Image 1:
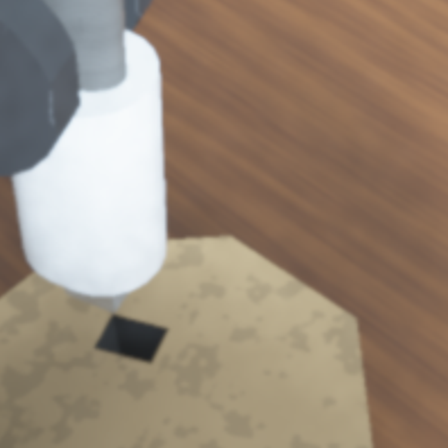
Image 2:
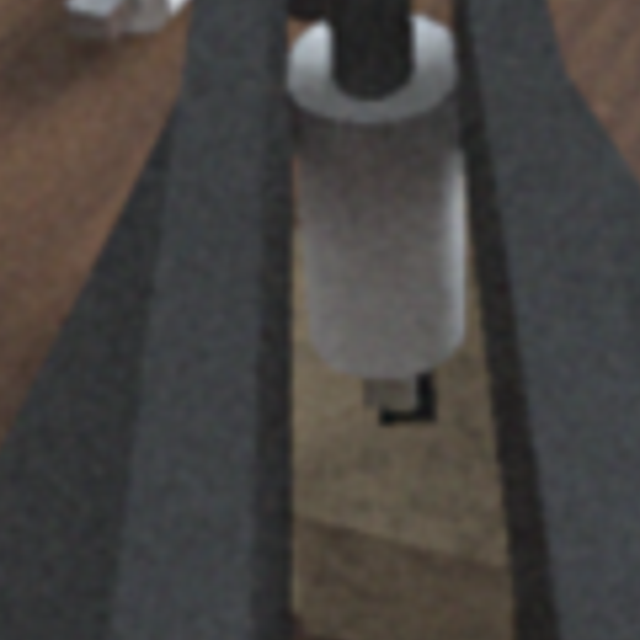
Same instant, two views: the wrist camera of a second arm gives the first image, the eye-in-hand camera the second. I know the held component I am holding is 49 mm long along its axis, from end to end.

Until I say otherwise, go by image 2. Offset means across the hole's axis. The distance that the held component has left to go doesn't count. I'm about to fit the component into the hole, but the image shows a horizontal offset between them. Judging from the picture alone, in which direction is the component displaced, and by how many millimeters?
Left, 1 mm.

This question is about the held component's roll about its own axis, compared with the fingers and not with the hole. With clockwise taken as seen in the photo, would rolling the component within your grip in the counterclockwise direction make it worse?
No

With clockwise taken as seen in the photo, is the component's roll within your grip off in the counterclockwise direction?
No

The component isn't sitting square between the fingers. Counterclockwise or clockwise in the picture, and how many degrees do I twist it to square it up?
Counterclockwise, 6°

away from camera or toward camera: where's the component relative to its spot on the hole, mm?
toward camera, 3 mm

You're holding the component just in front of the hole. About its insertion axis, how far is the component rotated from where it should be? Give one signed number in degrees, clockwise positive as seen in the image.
+6°

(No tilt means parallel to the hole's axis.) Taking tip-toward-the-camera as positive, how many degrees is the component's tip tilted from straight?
4 degrees

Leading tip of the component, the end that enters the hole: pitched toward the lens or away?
Toward the lens
